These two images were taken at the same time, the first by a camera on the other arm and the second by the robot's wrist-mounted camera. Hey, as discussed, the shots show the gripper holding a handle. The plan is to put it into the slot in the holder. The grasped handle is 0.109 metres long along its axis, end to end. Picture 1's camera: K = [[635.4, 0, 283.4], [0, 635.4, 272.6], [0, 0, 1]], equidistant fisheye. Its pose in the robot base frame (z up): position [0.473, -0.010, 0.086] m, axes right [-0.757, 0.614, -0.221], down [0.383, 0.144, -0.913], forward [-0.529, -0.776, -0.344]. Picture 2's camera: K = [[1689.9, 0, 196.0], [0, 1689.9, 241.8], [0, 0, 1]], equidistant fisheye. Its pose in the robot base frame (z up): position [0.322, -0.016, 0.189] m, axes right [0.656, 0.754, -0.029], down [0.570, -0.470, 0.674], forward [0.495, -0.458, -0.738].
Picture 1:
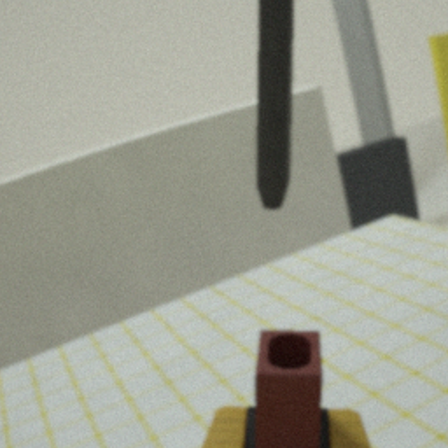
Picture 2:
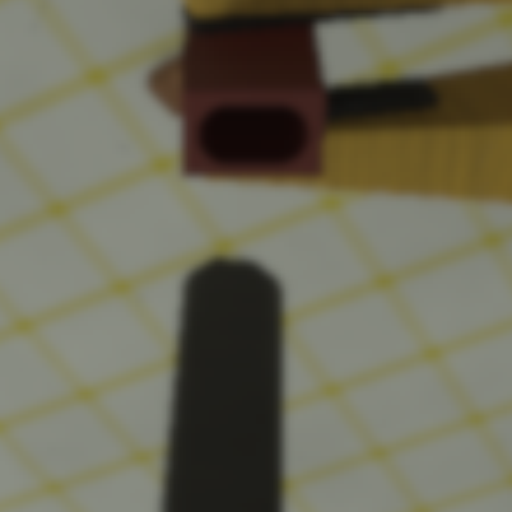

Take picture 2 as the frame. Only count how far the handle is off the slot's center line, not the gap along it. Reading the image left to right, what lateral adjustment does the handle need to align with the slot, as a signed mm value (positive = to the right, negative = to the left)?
+2.9 mm
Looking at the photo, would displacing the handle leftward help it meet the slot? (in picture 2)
No
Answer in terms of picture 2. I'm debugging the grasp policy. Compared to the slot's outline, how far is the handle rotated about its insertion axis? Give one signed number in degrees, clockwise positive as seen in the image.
6°
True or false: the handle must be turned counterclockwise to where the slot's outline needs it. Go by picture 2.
True
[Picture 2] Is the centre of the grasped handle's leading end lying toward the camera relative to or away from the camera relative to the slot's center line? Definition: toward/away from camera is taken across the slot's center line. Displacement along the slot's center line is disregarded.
Away
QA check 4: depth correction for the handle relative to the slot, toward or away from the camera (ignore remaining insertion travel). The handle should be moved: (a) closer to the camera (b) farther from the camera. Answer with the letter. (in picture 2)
a
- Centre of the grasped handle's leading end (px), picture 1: (273, 205)
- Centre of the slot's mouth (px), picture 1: (289, 350)
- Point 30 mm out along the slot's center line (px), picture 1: (293, 190)
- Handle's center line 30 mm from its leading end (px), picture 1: (276, 26)
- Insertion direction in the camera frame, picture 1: [-0.02, 0.92, 0.38]
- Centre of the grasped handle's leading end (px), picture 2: (233, 270)
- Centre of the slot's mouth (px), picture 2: (253, 135)
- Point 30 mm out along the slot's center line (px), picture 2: (261, 258)
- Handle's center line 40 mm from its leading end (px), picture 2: (222, 502)
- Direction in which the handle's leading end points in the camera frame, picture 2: [0.04, -0.48, 0.88]
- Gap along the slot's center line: 26.5 mm
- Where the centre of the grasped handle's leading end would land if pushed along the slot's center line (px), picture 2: (230, 160)
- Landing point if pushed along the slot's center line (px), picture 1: (271, 343)
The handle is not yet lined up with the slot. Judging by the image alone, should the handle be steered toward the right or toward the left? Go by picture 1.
Toward the right
